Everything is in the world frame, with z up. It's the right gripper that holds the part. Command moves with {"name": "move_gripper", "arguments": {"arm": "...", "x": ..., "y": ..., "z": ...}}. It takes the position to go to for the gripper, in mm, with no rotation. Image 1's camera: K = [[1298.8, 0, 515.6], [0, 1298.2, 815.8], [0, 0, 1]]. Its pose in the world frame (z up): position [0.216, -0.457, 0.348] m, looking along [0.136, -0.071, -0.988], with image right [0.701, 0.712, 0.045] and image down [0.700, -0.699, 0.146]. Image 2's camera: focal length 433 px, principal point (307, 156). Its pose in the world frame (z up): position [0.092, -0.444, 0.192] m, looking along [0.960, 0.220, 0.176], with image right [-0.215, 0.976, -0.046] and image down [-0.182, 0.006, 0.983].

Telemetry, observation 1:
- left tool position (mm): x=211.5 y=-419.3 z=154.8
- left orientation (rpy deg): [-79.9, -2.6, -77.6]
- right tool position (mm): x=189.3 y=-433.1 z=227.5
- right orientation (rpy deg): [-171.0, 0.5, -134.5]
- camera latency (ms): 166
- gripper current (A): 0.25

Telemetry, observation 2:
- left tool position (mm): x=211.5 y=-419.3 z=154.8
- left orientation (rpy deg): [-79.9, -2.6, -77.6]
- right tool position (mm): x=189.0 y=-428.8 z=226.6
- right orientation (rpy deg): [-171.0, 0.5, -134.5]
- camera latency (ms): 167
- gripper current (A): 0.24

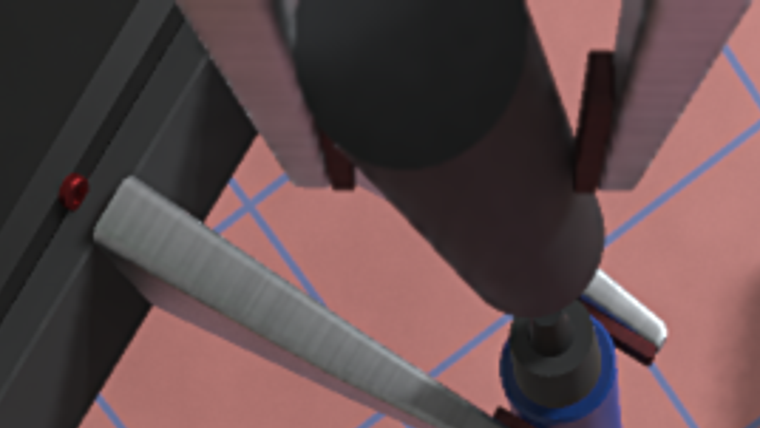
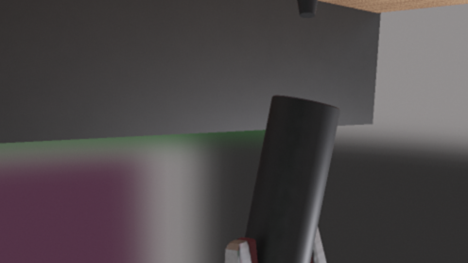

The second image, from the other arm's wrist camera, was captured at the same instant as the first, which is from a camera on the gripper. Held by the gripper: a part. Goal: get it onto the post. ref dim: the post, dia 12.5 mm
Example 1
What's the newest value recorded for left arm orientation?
[-79.9, -2.6, -77.6]

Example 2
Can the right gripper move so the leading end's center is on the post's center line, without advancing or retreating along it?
{"name": "move_gripper", "arguments": {"arm": "right", "x": 188.9, "y": -428.6, "z": 226.6}}
